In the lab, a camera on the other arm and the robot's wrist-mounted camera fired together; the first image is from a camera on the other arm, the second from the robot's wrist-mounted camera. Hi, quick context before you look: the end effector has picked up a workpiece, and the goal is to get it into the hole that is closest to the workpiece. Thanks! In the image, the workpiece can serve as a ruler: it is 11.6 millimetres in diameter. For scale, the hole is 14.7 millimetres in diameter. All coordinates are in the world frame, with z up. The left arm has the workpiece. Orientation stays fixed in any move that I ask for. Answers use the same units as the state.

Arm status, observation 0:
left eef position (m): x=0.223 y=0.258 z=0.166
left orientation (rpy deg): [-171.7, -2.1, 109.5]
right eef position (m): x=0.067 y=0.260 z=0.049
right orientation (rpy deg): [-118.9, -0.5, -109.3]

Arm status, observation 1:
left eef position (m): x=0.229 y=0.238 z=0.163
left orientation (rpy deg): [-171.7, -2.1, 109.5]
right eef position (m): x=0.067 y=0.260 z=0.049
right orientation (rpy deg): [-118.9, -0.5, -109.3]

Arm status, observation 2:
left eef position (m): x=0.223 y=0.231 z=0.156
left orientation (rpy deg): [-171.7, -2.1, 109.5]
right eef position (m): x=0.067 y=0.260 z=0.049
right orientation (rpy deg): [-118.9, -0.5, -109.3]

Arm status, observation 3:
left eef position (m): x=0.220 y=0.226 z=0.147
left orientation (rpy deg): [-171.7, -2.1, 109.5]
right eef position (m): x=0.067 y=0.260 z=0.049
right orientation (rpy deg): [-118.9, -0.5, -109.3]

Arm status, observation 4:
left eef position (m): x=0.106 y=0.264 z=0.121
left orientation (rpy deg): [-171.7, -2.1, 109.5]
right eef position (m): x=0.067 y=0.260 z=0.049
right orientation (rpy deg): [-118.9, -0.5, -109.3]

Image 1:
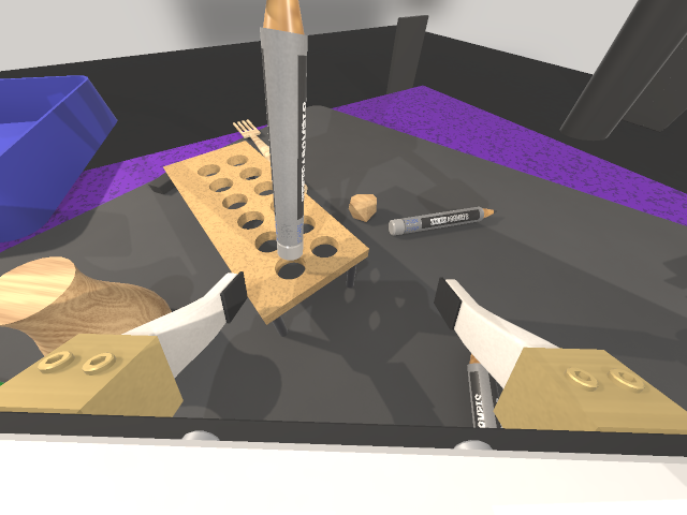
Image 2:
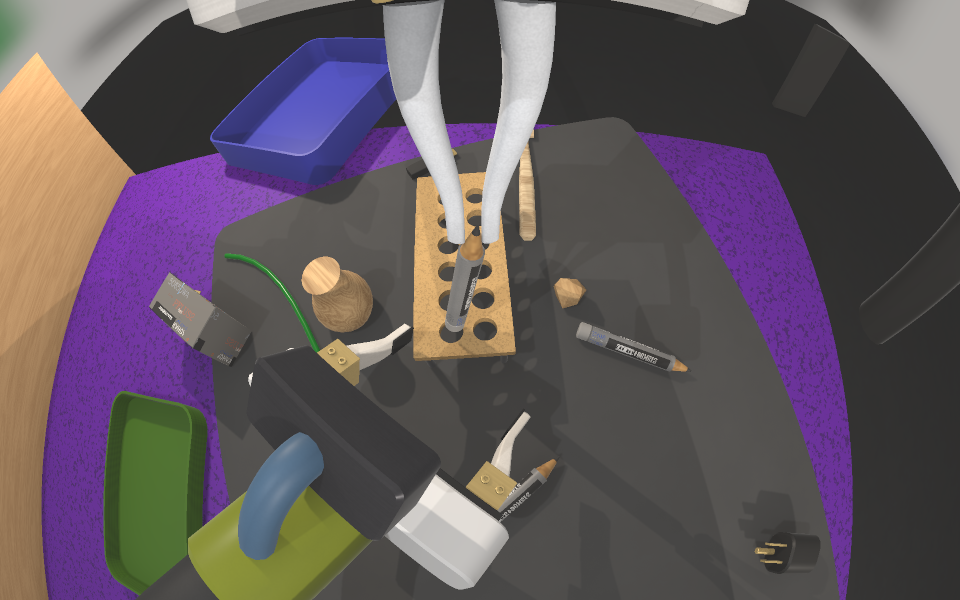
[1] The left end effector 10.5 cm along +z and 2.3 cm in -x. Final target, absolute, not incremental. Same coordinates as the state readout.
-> x=0.083 y=0.264 z=0.226

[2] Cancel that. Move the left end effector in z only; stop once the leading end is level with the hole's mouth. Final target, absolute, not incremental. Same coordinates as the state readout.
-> x=0.106 y=0.264 z=0.115
